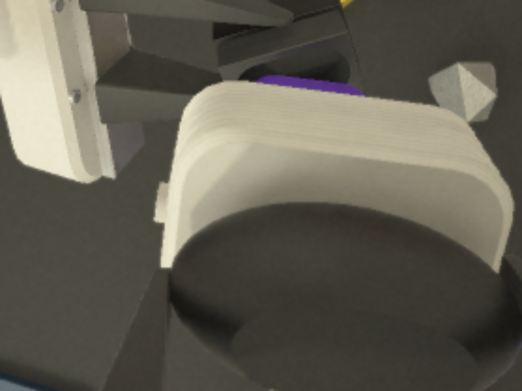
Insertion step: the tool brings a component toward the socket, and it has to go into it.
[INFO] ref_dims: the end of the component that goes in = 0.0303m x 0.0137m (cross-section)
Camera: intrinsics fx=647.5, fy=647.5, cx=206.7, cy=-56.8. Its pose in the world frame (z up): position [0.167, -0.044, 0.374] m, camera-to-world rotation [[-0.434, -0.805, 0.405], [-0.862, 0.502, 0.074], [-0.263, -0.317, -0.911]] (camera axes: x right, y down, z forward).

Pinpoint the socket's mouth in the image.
[292, 81]
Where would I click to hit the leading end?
[306, 103]
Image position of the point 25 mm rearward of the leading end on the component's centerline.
[317, 162]
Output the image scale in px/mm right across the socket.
3.7
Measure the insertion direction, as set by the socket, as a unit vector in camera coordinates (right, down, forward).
[0.02, -0.26, 0.97]
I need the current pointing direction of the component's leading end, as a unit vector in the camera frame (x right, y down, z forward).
[0.06, -0.25, 0.97]
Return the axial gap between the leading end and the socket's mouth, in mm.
16.0
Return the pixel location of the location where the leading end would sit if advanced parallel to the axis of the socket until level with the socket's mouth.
[298, 73]
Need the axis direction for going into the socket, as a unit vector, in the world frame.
[0.59, -0.08, -0.80]
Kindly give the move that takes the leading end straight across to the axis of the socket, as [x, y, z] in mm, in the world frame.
[-0.8, 2.5, -0.8]
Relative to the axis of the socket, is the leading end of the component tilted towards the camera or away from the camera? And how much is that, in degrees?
1° away
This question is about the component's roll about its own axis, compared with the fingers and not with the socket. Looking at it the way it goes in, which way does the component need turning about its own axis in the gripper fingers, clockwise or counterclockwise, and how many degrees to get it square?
8° counterclockwise
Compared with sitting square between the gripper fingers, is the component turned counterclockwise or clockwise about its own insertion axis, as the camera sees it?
Clockwise
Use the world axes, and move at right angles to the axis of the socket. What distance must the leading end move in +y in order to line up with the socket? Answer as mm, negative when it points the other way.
2.5
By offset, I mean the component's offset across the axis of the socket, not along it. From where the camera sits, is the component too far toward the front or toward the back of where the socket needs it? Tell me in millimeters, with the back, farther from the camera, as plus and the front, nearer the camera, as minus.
-1.8 mm
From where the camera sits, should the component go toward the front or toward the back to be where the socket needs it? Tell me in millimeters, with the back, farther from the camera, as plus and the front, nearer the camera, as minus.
+1.8 mm
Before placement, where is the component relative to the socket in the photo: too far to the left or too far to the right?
It's too far to the right.
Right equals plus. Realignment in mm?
-2.1 mm
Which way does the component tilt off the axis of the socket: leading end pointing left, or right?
right
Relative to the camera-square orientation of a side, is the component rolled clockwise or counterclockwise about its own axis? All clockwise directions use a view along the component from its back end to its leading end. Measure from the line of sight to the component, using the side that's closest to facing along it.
clockwise
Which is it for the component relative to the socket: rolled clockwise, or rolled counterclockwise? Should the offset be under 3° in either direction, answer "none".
clockwise
